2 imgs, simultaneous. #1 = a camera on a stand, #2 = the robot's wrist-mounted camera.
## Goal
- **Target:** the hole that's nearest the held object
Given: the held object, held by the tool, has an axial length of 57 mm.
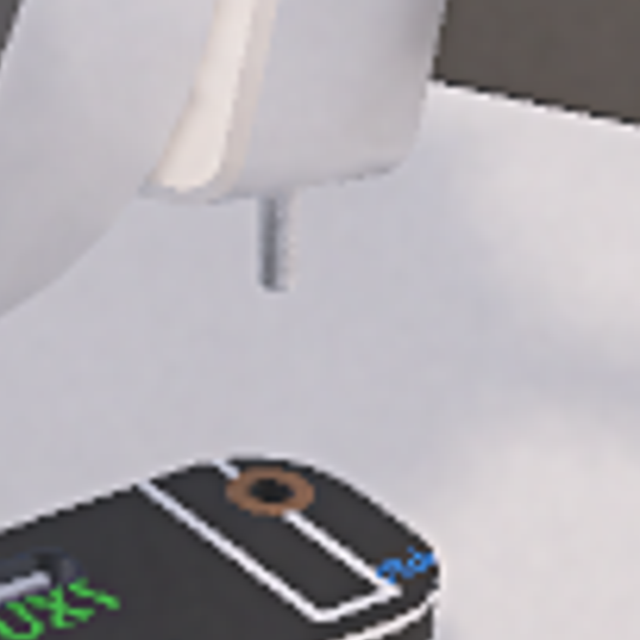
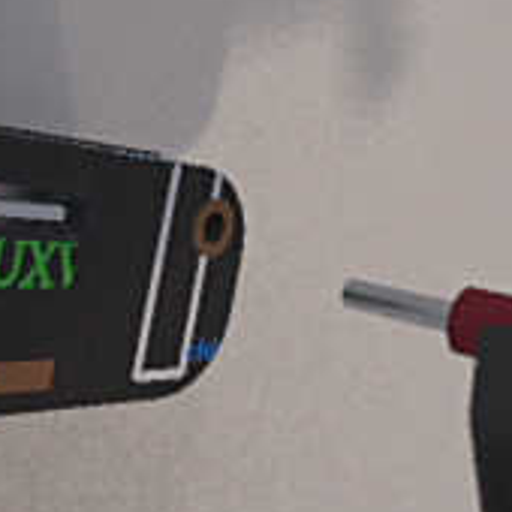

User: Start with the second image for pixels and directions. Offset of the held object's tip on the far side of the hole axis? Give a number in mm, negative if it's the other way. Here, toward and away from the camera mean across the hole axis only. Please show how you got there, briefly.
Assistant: The second image: tip at (347, 293), hole at (213, 227)
The first image: tip at (277, 285), hole at (270, 491)
Let g be the gap along the axis, d the offset away from the second image's camera, and s the offset downward in the second image
s ≈ 4.7 mm
In the second image it looks 18.4 mm out along the axis: 0.77 g + 0.64 d - 0.01 s = 18.4
In the first image it looks -0.8 mm across the axis (right is positive): 0.83 d + 0.56 s = -0.8
Solving: g = 27.4 mm, d = -4.1 mm
So: -4.1

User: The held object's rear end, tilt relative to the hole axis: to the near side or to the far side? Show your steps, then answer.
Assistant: Tip at (347, 293)
20 mm back along its center line: (479, 323)
If it were straight, that would be at (482, 324)
The difference has a component of 3.7 px to the near side
At about 3.61 px/mm, that's 3.7 / 3.61 = 1.0 mm
Its rear end leans asin(1.0 / 20) = 3° that way, so its tip points to the far side
So: near side
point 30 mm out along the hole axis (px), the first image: (289, 231)
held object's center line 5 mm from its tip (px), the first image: (278, 241)
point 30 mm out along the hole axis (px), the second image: (388, 265)
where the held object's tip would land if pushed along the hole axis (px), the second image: (186, 255)
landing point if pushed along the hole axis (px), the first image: (260, 523)
